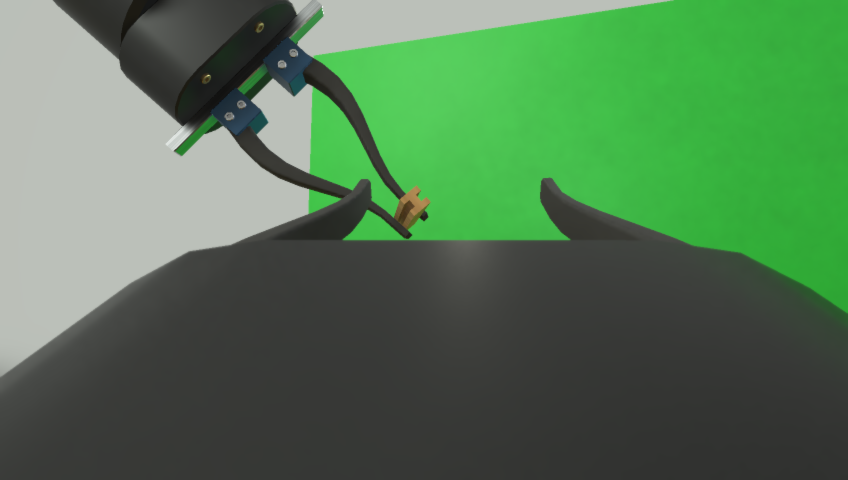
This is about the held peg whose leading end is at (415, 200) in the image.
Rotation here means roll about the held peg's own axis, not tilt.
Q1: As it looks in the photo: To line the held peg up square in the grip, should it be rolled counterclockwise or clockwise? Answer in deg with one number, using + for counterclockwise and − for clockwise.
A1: +7.9
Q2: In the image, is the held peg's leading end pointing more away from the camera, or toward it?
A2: Toward
